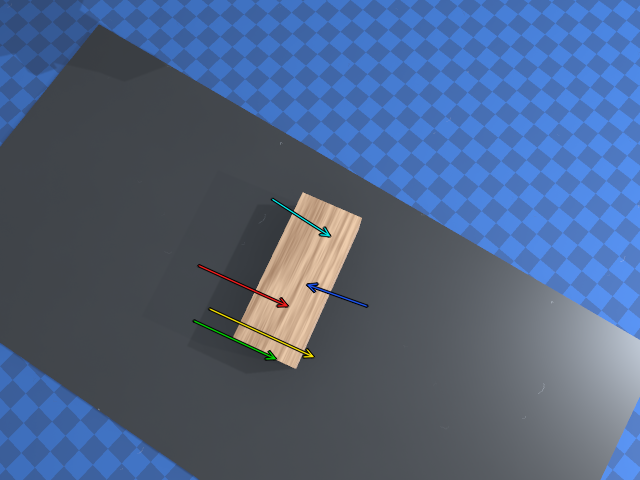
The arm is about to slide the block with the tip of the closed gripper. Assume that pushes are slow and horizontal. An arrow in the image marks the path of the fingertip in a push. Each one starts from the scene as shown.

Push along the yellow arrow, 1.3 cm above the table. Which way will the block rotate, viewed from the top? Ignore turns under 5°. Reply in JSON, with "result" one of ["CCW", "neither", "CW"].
{"result": "CCW"}

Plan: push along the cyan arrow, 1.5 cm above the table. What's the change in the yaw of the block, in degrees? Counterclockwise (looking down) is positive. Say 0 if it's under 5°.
-28

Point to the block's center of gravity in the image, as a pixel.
(299, 280)
